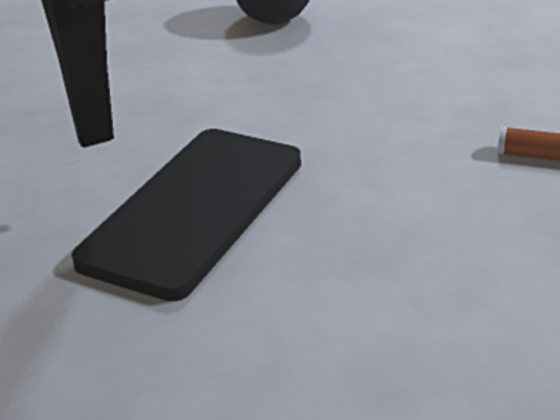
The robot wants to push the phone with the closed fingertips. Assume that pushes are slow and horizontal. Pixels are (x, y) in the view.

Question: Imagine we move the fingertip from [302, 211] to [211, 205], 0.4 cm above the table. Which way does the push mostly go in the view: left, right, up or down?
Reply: left

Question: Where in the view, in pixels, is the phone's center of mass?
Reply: [195, 205]

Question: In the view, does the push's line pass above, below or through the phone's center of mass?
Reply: Through it

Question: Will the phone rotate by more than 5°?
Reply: No.
